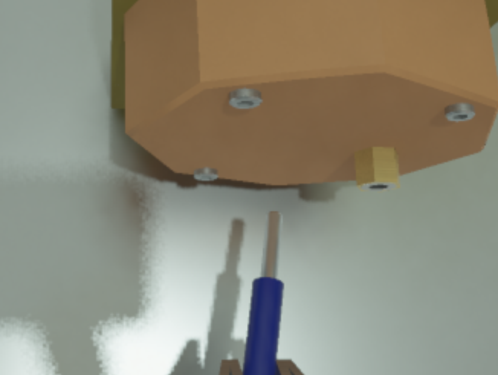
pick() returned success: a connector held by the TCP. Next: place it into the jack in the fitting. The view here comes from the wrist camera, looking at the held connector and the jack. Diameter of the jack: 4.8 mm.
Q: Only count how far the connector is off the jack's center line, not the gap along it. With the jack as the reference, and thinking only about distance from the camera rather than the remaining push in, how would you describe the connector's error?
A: Further from the camera than the target
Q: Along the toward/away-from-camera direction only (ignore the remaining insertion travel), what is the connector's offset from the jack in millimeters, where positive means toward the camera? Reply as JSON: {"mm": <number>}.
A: {"mm": -2.3}
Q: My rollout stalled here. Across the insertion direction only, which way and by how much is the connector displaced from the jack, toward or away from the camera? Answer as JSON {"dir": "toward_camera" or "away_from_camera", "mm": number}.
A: {"dir": "away_from_camera", "mm": 2.3}
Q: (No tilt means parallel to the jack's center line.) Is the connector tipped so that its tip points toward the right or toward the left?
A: Its tip points toward the right.
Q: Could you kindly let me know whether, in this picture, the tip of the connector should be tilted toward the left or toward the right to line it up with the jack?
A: The tip should be tilted toward the left.
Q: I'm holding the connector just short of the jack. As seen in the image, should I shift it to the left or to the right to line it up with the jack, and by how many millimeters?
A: To the right, 25.3 mm
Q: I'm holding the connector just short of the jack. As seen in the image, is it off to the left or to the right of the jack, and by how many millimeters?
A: To the left, 25.3 mm
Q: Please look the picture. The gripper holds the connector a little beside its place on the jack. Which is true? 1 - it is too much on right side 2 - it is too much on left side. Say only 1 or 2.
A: 2
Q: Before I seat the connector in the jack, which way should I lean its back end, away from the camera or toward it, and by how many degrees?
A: Away from the camera, by 17 degrees.
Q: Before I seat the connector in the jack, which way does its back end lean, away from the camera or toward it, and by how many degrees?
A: Toward the camera, by 17 degrees.
